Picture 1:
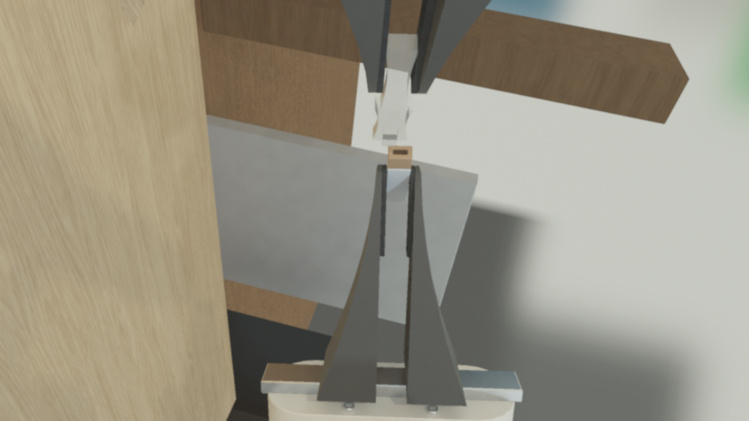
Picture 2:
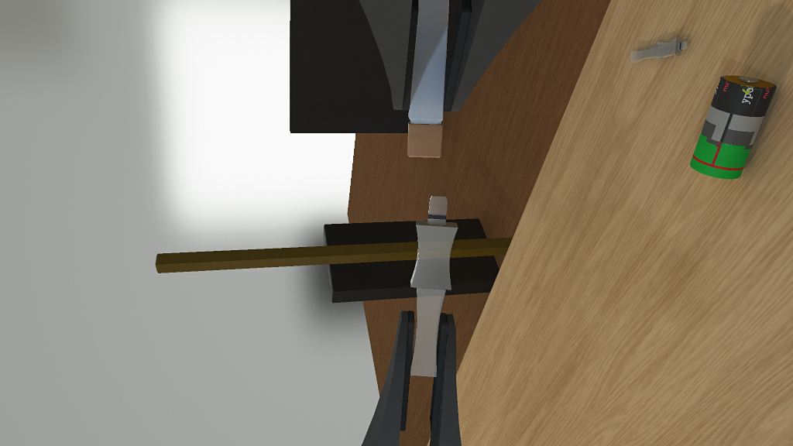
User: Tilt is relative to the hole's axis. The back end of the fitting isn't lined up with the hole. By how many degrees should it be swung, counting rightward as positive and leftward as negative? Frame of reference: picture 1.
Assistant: -2°
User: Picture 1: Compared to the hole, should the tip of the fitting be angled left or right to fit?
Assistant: Right.
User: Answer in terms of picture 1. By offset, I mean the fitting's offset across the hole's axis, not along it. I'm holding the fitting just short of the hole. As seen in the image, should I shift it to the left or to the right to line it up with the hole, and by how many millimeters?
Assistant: To the right, 4 mm
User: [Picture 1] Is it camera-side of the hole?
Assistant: Yes.
